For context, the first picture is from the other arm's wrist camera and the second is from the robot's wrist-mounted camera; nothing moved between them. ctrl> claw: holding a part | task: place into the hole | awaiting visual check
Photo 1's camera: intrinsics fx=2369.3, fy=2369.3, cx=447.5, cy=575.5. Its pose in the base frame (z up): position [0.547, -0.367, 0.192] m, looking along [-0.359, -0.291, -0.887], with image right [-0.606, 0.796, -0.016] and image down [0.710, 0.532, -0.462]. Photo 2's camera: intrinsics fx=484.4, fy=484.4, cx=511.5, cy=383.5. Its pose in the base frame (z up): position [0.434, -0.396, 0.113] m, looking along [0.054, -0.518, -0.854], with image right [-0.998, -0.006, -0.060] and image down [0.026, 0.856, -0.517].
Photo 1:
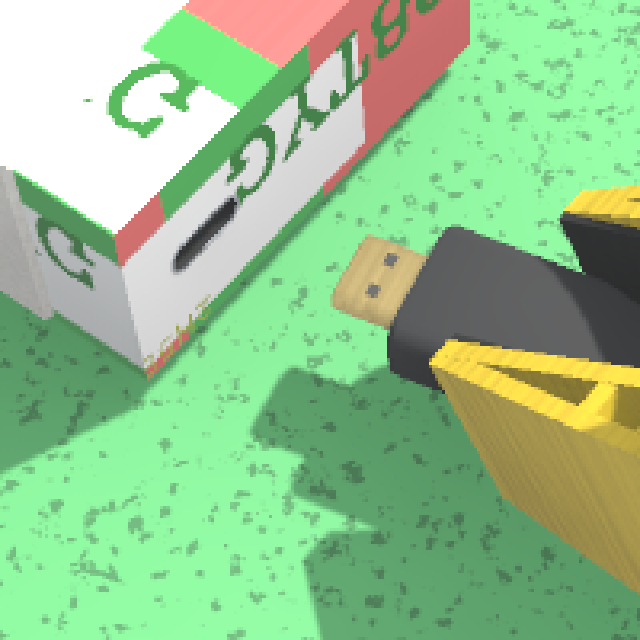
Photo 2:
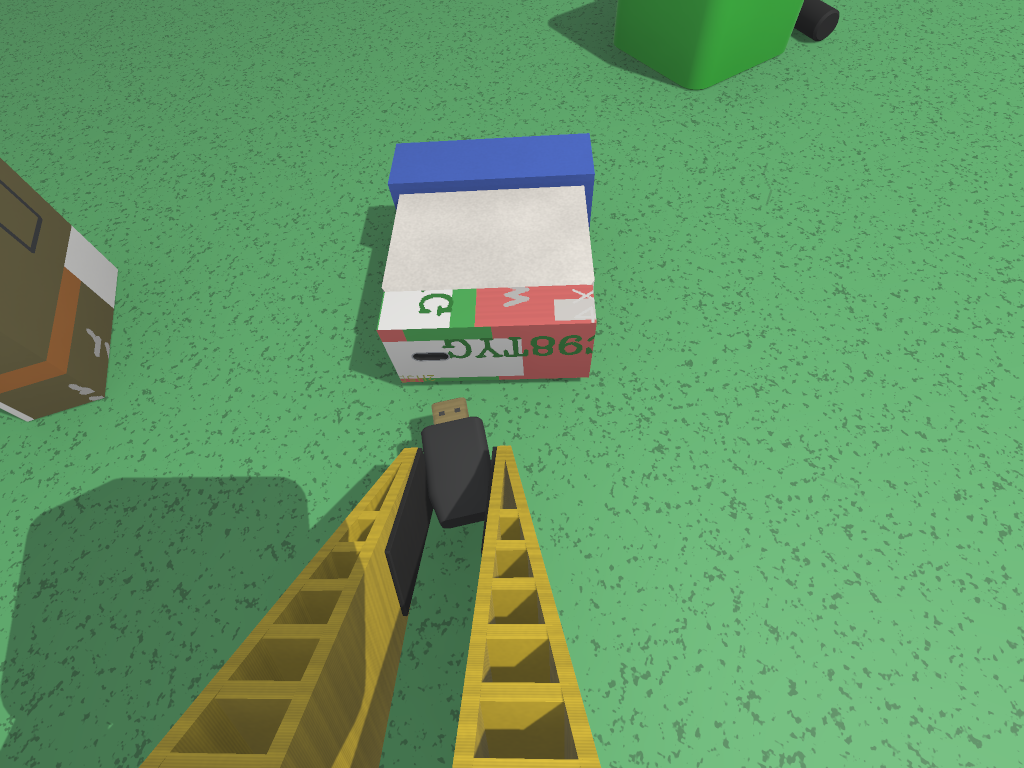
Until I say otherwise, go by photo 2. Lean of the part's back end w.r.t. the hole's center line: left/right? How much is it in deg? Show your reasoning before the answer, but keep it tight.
Tip at (448, 402)
20 mm back along its center line: (461, 481)
If it were straight, that would be at (441, 483)
The difference has a component of 19.4 px right
At about 4.66 px/mm, that's 19.4 / 4.66 = 4.2 mm
Its back end leans asin(4.2 / 20) = 12° that way, so its tip points left
=> right, 12°
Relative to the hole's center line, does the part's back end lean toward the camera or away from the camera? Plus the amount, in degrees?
toward, 2°
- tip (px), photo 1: (349, 270)
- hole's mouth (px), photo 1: (205, 234)
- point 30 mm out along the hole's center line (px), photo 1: (467, 402)
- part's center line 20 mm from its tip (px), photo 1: (550, 348)
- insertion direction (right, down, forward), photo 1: [-0.80, -0.53, 0.29]
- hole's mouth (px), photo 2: (430, 356)
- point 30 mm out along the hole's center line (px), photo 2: (417, 470)
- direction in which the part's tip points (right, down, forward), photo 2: [-0.21, -0.84, 0.51]
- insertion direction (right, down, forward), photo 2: [0.01, -0.86, 0.52]
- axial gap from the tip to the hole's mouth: 12.6 mm
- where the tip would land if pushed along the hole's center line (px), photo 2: (452, 358)
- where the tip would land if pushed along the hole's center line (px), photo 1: (242, 202)
